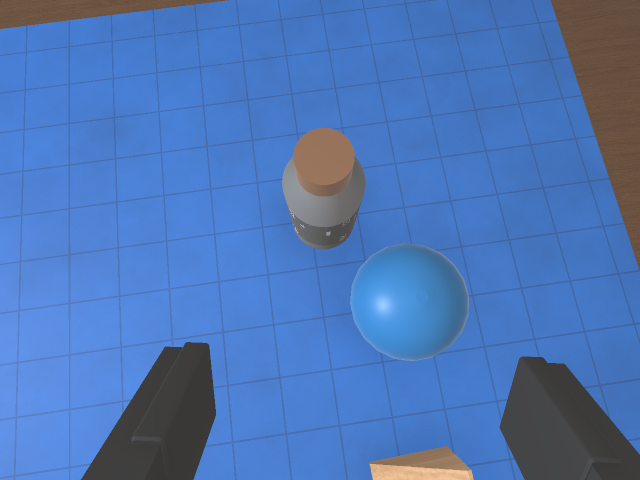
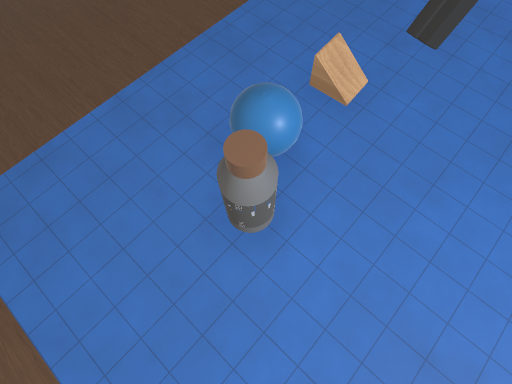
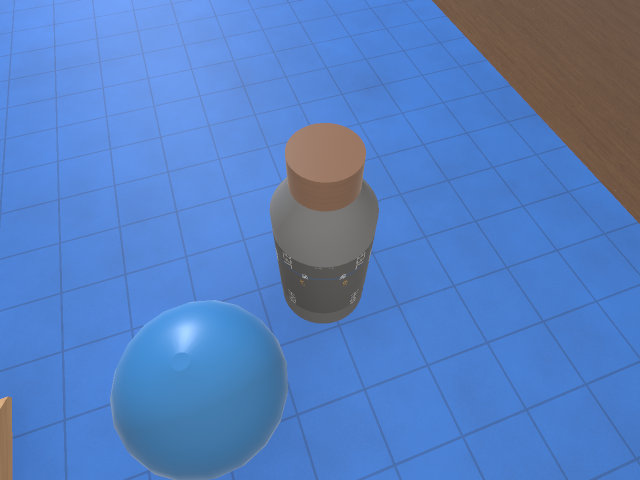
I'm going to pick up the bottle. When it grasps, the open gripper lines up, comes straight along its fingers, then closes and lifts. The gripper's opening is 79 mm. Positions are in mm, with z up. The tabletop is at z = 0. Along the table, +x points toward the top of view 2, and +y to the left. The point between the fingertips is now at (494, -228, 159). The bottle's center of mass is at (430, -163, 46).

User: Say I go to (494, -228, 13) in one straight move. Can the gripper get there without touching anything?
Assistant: No
